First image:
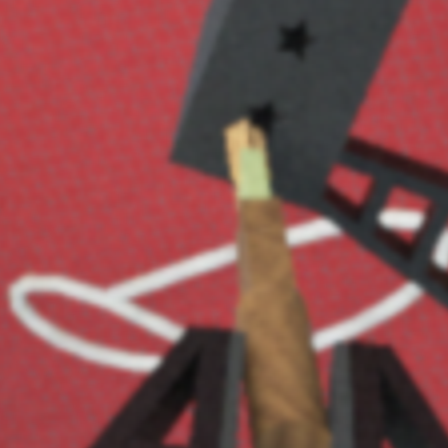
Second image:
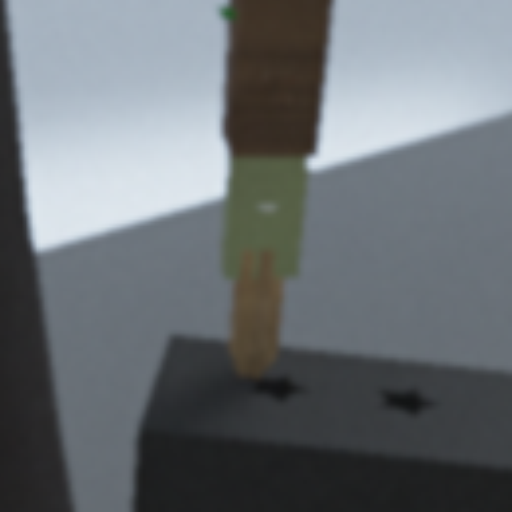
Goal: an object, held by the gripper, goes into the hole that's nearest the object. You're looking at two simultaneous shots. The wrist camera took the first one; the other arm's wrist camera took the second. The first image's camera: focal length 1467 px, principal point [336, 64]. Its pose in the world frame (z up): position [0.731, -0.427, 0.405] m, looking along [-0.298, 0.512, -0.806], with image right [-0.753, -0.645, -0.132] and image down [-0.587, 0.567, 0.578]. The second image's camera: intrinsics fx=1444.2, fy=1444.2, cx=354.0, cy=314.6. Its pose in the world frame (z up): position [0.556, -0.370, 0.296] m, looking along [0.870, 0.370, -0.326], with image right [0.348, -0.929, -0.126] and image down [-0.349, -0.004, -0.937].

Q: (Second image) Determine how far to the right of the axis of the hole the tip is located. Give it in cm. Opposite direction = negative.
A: -0.25
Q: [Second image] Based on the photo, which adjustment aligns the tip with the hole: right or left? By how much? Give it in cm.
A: Right, 0.25 cm
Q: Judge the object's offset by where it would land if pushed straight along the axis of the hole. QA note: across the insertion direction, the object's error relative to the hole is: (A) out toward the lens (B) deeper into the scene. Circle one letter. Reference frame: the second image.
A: B
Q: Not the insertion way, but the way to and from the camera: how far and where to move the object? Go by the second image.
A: 2.3 mm closer to the camera
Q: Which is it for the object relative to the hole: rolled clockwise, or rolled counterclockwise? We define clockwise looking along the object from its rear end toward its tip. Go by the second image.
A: Counterclockwise
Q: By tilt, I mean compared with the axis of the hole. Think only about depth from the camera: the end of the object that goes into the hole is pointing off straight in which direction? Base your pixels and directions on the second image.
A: Away from the camera
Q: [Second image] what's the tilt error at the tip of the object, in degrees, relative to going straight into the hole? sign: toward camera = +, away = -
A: -9°
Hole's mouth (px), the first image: [264, 119]
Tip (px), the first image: [242, 130]
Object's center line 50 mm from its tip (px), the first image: [277, 354]
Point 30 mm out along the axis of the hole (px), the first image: [250, 226]
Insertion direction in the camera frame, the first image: [0.01, -0.40, 0.92]
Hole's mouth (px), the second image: [275, 386]
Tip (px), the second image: [251, 371]
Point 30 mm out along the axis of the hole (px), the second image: [306, 82]
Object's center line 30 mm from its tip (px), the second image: [274, 85]
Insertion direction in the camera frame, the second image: [-0.11, 0.92, 0.37]
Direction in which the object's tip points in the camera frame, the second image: [-0.10, 0.86, 0.51]
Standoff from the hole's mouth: 0.04 cm
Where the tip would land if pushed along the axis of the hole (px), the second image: [250, 374]
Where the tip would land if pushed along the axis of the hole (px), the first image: [242, 128]
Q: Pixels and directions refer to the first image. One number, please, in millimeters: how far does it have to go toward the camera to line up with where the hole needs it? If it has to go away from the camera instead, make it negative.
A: +2.0 mm
